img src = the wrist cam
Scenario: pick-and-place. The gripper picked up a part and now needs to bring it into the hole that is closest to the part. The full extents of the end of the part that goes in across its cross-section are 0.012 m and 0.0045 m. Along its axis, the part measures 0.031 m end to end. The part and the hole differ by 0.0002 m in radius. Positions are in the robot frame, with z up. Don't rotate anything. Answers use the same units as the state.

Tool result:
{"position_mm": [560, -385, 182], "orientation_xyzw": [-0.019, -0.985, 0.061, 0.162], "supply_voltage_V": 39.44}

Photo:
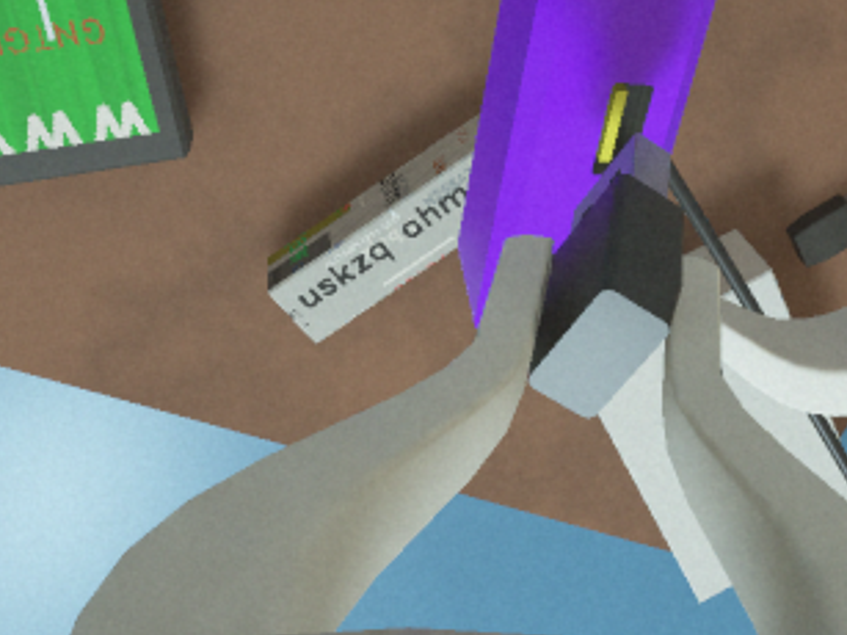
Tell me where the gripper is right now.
[560, -385, 182]
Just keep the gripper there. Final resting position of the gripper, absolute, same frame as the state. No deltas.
[560, -385, 182]
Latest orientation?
[-0.019, -0.985, 0.061, 0.162]
